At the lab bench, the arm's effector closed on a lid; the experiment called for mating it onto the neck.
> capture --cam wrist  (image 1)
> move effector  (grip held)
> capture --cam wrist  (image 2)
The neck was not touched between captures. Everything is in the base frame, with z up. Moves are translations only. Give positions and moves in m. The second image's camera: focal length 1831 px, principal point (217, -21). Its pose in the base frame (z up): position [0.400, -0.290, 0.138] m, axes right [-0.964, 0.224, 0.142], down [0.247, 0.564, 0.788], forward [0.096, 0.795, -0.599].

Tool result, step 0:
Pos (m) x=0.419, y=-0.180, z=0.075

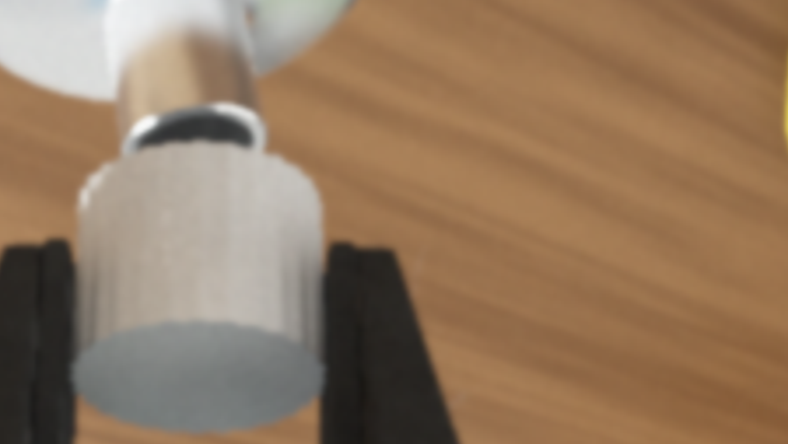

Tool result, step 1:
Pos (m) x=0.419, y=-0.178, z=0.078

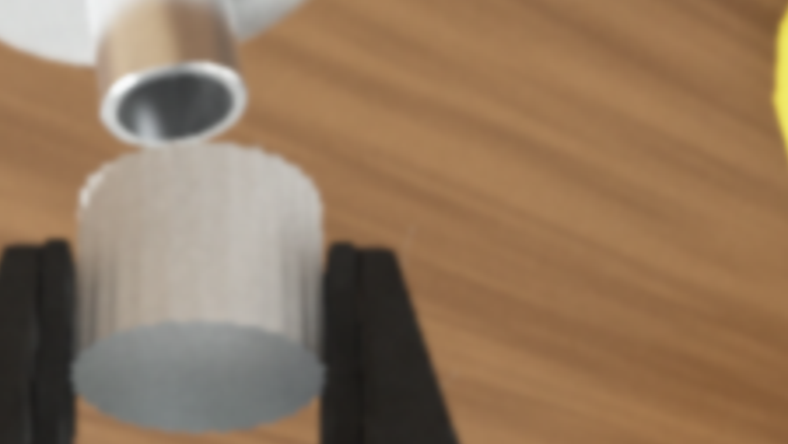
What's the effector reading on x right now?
0.419 m
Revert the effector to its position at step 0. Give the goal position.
x=0.419, y=-0.180, z=0.075
